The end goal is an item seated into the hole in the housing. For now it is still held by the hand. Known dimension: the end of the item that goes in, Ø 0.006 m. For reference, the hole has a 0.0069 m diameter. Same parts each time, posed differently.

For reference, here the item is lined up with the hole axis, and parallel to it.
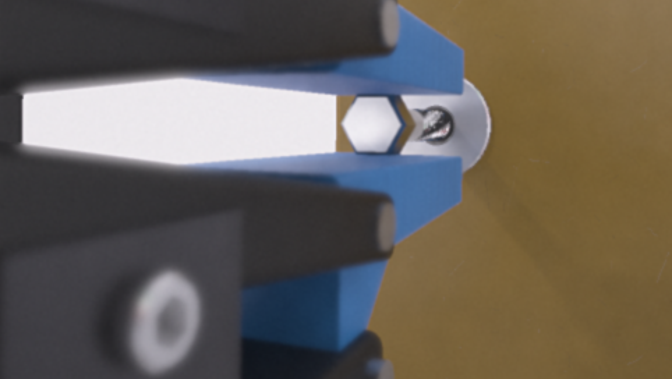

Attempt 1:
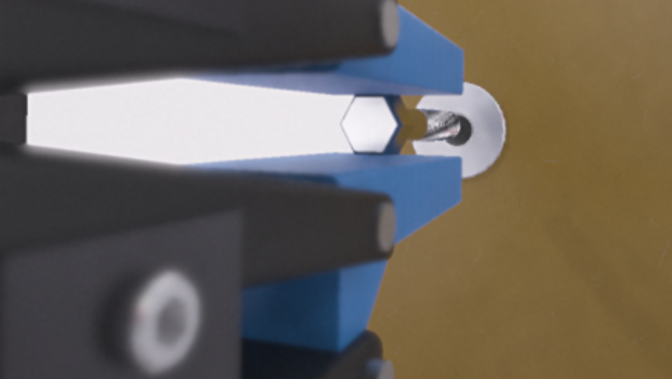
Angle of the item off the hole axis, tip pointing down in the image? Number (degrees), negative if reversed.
0

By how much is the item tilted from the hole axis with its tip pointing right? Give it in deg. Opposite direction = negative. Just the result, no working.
5

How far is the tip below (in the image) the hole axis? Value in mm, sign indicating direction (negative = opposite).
-1
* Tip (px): (446, 125)
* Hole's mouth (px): (456, 130)
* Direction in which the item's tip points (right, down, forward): [0.44, 0.01, 0.90]
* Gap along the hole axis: 15 mm

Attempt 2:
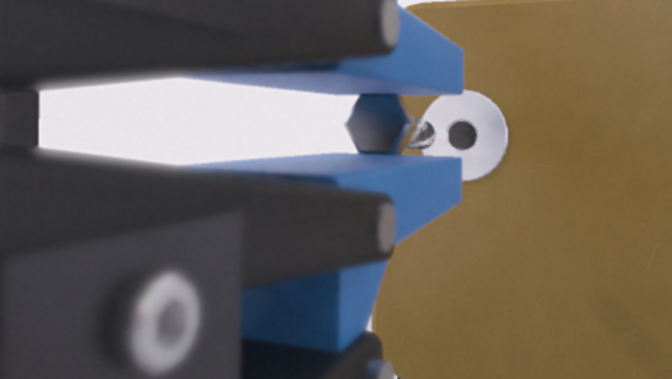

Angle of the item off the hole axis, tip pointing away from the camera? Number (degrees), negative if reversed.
7

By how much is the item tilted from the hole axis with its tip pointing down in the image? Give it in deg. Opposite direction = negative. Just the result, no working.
3

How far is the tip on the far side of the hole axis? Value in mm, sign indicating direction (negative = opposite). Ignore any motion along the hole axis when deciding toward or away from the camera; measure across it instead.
1
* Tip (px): (421, 134)
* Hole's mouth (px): (461, 135)
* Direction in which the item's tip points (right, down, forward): [0.26, 0.06, 0.96]
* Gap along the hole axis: 26 mm

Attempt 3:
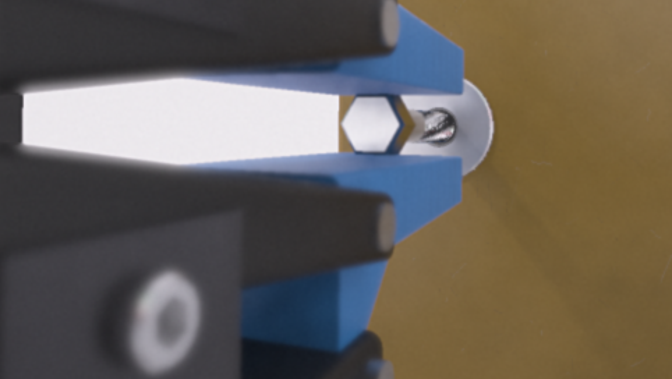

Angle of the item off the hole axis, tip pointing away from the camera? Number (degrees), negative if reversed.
-2

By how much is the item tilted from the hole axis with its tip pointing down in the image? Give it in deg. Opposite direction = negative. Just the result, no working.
1

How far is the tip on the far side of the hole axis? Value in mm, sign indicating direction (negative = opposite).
0
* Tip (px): (440, 127)
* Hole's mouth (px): (438, 127)
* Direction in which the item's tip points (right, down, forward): [0.40, 0.02, 0.92]
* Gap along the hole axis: 0 mm

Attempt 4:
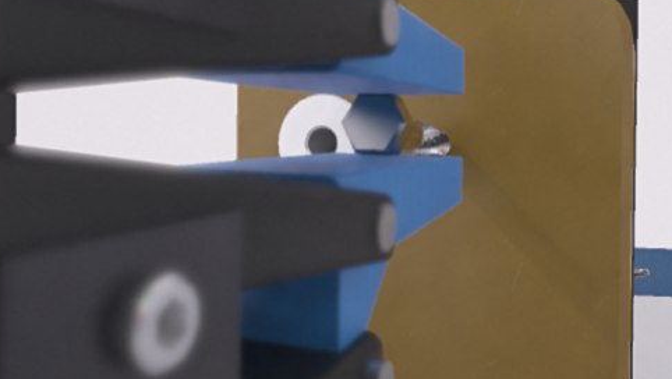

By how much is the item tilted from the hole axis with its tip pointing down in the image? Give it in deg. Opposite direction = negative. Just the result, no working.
7

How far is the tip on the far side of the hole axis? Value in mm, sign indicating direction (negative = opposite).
-26
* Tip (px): (436, 144)
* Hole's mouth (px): (321, 143)
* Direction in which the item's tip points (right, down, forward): [0.37, 0.13, 0.92]
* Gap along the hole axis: 1 mm

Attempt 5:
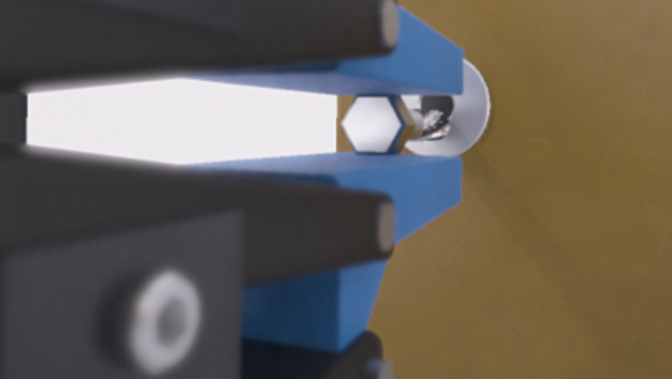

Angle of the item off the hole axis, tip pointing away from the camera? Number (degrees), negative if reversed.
0

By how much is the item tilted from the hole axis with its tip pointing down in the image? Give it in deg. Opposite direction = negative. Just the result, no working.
0

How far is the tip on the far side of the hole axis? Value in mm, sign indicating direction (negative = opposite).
0
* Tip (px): (435, 125)
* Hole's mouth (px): (436, 105)
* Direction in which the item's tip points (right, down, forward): [0.36, 0.00, 0.93]
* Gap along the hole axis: 1 mm

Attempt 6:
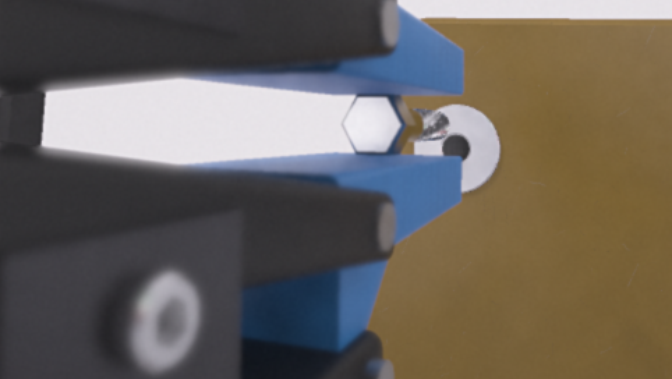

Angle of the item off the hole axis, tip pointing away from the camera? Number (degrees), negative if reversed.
1

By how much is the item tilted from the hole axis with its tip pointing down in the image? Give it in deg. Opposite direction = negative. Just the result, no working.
-2

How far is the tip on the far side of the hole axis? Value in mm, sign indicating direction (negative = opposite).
-4
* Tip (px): (435, 125)
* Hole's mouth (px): (455, 148)
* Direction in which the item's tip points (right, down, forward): [0.36, 0.00, 0.93]
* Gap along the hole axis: 29 mm

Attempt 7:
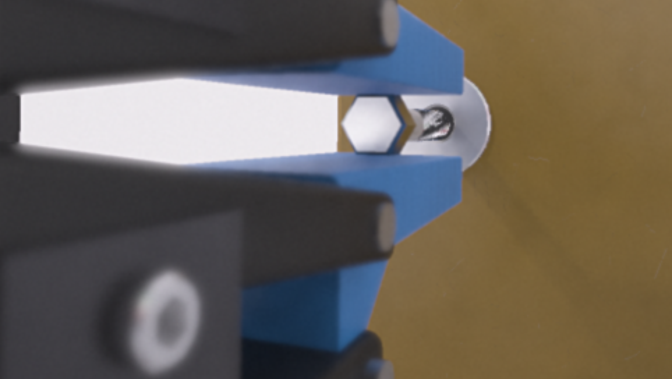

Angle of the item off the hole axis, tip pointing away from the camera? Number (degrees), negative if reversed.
0

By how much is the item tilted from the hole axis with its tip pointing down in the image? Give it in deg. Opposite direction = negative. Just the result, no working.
0

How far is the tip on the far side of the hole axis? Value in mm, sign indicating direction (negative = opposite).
0
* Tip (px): (435, 125)
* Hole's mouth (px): (436, 123)
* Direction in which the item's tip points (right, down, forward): [0.36, 0.00, 0.93]
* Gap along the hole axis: 2 mm
